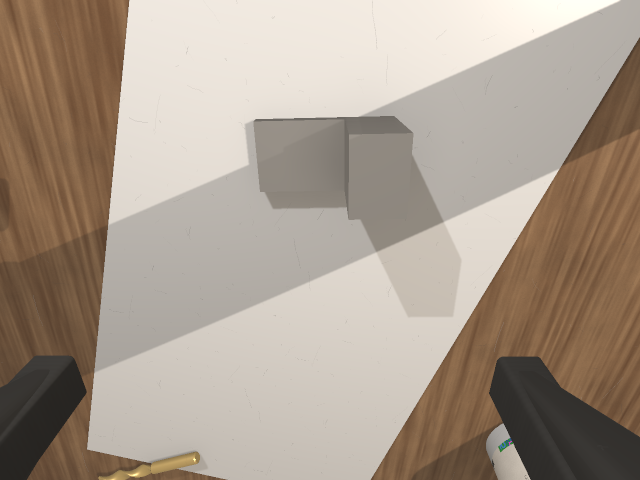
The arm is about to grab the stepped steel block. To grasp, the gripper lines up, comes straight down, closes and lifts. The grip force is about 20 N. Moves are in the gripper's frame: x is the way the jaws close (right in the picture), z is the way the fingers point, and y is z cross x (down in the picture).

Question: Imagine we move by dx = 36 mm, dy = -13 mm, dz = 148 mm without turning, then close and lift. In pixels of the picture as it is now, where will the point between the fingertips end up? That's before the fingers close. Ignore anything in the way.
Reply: [373, 161]

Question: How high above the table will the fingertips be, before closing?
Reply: 33 mm

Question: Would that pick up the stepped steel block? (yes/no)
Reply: yes

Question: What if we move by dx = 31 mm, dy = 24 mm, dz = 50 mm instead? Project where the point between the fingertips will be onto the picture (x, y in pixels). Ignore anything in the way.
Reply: [383, 323]

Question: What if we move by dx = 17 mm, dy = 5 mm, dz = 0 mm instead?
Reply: [358, 391]

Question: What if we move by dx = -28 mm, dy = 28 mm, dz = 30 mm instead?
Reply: [213, 369]
